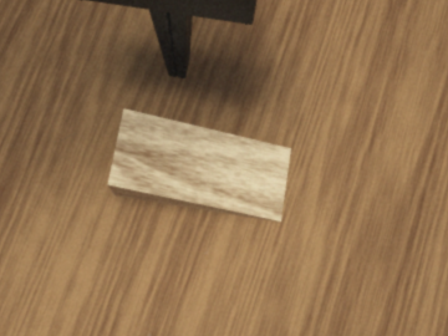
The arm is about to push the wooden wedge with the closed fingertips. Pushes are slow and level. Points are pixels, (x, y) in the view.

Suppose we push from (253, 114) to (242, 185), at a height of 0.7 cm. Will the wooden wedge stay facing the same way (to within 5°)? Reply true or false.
false
